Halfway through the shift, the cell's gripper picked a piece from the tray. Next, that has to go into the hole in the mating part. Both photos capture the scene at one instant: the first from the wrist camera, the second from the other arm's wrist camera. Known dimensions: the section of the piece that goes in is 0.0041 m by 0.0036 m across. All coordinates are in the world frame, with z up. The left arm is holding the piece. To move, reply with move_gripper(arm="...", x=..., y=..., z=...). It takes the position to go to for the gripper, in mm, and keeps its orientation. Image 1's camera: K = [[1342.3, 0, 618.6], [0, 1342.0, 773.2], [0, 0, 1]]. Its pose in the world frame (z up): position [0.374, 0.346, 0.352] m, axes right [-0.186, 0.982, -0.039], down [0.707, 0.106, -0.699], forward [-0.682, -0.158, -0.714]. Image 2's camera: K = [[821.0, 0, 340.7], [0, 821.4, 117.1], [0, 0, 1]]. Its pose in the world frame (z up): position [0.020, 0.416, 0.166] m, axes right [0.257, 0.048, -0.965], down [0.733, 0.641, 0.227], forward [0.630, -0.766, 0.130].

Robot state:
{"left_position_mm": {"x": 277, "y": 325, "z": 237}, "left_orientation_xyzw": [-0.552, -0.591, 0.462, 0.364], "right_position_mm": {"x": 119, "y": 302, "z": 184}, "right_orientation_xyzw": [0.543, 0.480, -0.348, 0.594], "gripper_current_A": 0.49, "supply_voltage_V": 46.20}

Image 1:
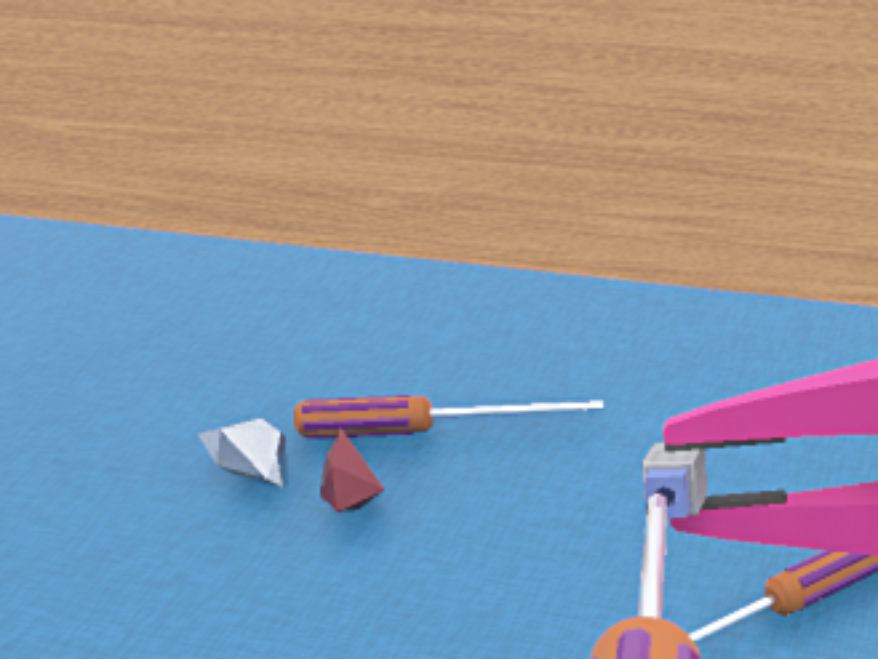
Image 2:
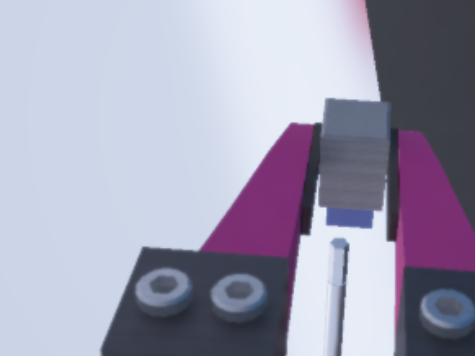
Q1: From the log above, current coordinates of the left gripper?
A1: {"x": 277, "y": 325, "z": 237}

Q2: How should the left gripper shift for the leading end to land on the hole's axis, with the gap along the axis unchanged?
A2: move_gripper(arm="left", x=278, y=325, z=235)
